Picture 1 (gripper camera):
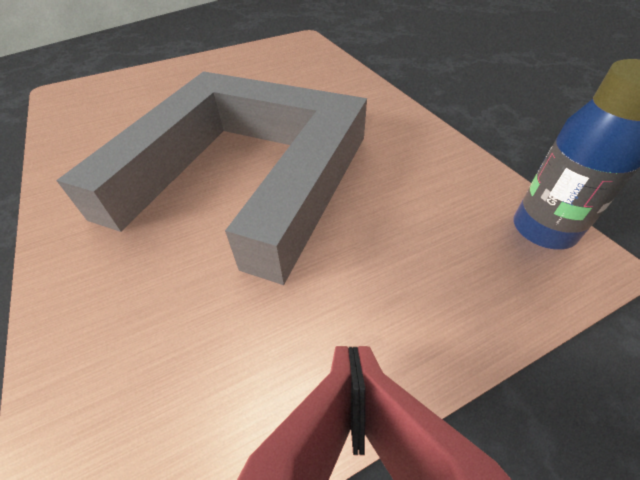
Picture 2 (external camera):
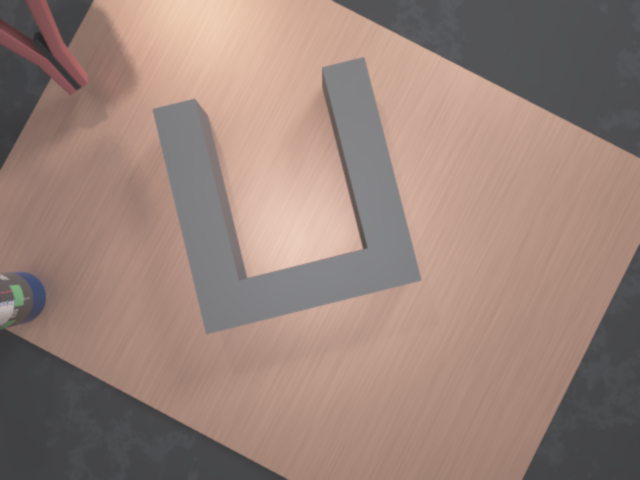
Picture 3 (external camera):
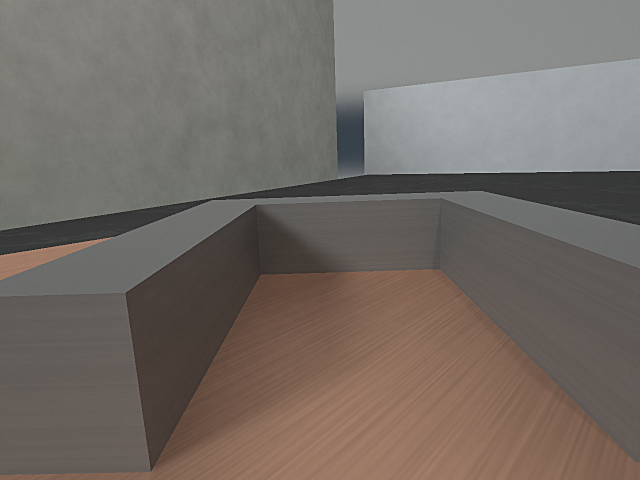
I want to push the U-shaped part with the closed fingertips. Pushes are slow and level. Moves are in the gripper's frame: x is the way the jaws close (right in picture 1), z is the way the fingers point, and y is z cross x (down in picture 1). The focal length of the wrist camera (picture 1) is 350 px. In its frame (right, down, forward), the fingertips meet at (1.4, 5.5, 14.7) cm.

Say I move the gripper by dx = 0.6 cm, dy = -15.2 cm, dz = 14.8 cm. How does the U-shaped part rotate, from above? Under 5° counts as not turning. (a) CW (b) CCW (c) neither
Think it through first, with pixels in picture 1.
The push goes from (352, 371) to (351, 110).
In picture 1, it goes mostly up.
The center of mass is at (244, 145).
The push's line passes right of the center of mass.
Pushing up, right of the center of mass, turns it counterclockwise.
Answer: b

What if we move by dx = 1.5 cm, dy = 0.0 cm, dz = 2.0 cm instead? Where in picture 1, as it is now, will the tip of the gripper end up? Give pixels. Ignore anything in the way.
(382, 353)

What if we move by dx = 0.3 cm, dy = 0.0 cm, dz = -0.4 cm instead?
(361, 376)

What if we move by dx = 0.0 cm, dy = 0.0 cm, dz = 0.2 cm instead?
(352, 369)

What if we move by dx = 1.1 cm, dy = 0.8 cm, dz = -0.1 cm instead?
(378, 392)
